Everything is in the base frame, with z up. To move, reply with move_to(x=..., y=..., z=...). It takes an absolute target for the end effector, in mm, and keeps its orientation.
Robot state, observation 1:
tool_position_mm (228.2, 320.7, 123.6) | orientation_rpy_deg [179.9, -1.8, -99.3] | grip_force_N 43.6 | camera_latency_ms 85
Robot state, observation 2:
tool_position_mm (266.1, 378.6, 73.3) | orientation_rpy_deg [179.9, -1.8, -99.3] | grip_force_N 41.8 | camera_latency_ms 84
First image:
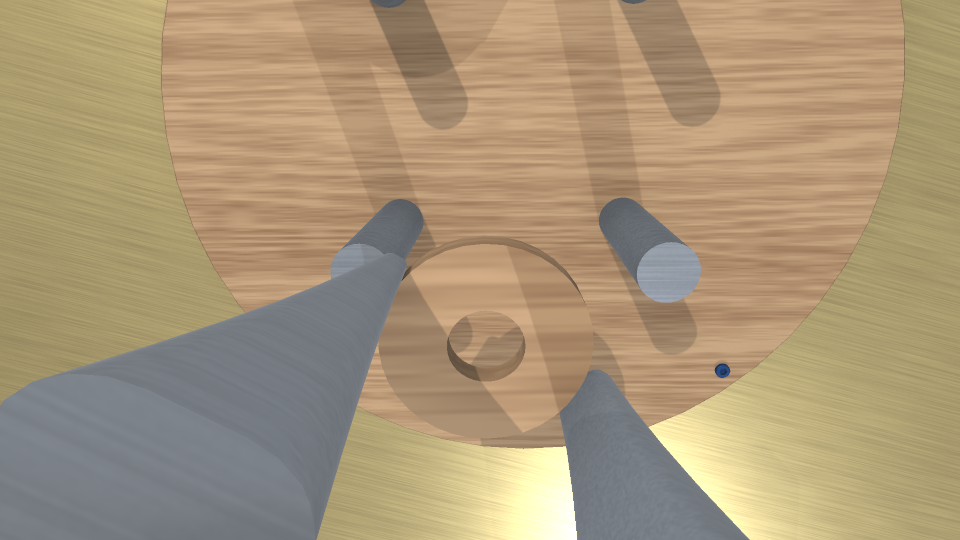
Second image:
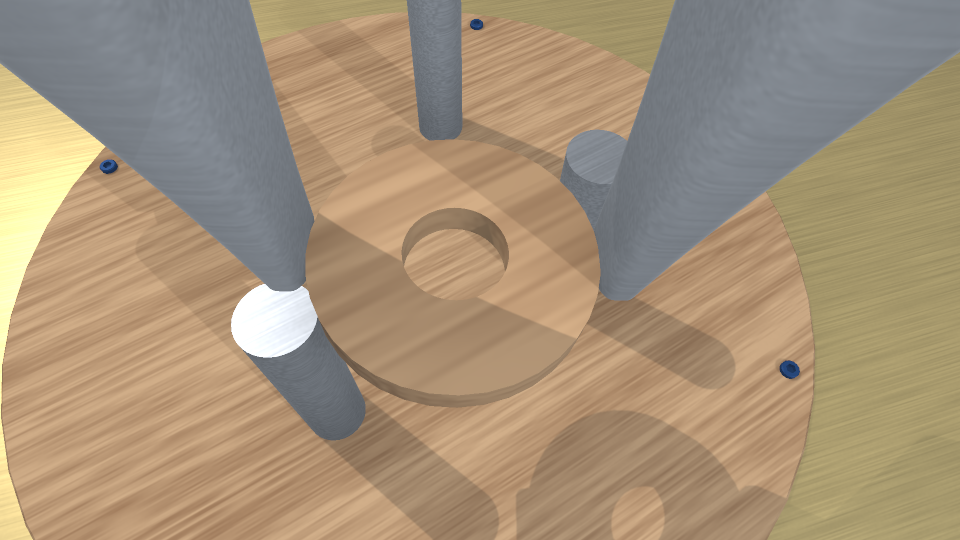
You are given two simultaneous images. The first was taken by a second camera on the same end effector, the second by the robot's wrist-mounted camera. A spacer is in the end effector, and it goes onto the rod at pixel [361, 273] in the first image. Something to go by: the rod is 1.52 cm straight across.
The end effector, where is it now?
(266.1, 378.6, 73.3)
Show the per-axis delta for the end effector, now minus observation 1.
(37.9, 57.9, -50.3)
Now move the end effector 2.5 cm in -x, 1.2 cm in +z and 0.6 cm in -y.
move_to(x=241.1, y=372.6, z=85.3)
